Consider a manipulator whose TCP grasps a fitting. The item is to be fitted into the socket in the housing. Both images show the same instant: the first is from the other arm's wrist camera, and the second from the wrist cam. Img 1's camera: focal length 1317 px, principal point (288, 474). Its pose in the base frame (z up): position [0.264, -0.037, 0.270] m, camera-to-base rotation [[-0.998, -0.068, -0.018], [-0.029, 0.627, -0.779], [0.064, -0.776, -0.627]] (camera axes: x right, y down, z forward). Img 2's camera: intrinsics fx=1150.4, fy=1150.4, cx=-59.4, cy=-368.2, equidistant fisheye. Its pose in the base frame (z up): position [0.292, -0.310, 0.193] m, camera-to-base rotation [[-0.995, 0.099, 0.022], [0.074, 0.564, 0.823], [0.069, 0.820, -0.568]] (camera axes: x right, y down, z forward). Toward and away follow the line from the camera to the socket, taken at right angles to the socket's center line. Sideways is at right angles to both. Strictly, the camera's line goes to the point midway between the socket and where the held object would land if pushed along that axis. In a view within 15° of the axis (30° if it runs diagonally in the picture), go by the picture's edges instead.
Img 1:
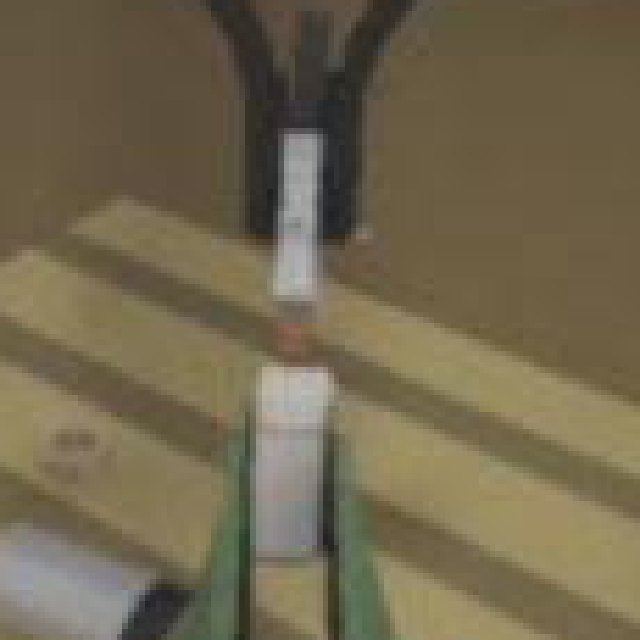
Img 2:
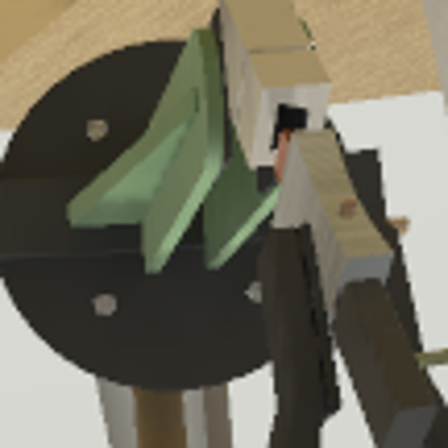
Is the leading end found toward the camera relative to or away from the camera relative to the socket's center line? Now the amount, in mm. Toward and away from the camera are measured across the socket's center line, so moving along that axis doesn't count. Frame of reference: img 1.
Toward, 1.0 mm
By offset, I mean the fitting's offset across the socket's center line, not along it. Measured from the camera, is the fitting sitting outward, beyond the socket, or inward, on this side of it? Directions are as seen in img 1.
Inward
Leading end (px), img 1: (293, 358)
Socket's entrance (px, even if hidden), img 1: (298, 376)
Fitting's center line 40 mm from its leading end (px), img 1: (313, 52)
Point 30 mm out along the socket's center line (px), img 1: (313, 146)
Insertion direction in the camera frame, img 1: [-0.07, 1.00, -0.06]
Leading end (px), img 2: (288, 144)
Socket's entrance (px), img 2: (290, 126)
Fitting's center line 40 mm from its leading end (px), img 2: (395, 401)
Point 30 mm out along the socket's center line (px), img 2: (366, 305)
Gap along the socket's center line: 2.1 mm
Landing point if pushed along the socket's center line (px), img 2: (283, 133)
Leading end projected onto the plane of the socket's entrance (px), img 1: (292, 374)
